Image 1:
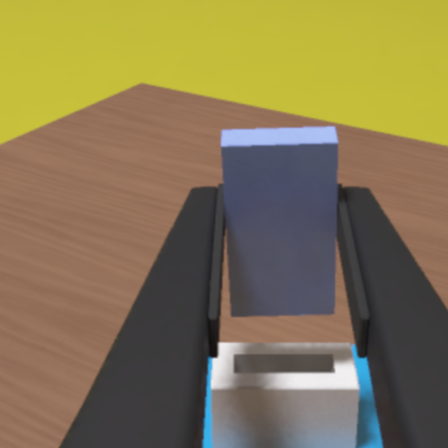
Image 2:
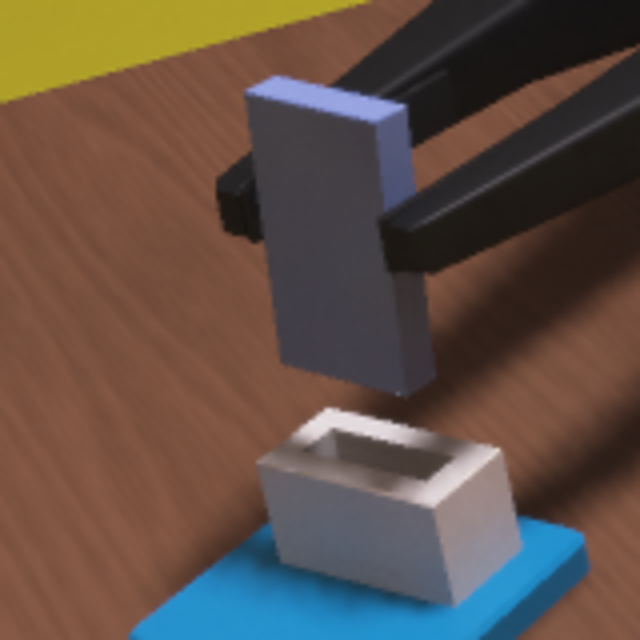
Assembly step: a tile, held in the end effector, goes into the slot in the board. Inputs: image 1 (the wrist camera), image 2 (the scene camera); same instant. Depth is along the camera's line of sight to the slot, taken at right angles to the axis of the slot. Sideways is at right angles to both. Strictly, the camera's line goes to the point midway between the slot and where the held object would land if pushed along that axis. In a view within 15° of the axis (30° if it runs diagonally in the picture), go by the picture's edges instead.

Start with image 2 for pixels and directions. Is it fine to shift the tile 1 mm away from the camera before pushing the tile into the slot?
No. Tilt the tile's upper end 5° left and 3° towards the camera, pivoting on its tip. Then make that move, and push it straight in.
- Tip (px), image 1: [282, 306]
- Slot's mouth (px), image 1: [283, 363]
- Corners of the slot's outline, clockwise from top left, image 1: [233, 354], [332, 354], [335, 373], [233, 373]
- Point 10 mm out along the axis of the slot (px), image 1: [284, 323]
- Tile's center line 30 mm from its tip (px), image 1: [279, 180]
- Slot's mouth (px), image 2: [378, 454]
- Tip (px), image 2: [358, 372]
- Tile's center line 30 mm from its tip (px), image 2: [333, 166]
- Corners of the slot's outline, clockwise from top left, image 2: [301, 451], [332, 427], [456, 457], [426, 481]
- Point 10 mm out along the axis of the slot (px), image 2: [364, 391]
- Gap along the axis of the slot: 14 mm
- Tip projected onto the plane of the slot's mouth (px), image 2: [377, 457]
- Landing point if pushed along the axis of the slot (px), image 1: [281, 361]
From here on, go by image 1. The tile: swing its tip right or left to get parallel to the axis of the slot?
Left
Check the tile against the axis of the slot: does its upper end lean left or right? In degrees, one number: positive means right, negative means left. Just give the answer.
-2
